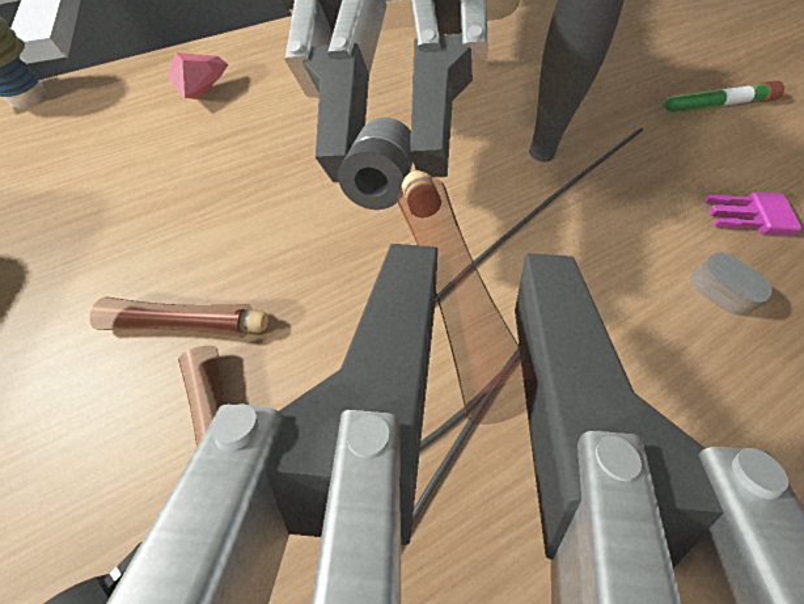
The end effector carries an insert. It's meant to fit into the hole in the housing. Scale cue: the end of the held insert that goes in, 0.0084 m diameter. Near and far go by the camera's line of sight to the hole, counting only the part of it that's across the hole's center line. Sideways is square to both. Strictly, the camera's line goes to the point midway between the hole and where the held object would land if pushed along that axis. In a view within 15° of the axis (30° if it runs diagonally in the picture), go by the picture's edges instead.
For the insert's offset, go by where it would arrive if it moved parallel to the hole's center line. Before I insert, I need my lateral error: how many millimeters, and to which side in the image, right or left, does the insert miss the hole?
11.3 mm, right
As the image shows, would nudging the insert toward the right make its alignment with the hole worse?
Yes
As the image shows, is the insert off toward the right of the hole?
Yes
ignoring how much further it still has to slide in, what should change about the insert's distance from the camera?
make it farther
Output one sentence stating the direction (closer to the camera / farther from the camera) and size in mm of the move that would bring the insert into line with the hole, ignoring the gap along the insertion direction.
Move it 6.3 mm farther from the camera.
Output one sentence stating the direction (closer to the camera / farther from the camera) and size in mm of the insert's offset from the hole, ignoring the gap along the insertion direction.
The insert is 6.3 mm closer to the camera.
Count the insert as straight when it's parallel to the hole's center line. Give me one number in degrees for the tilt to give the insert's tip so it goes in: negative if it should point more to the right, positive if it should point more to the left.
-21°
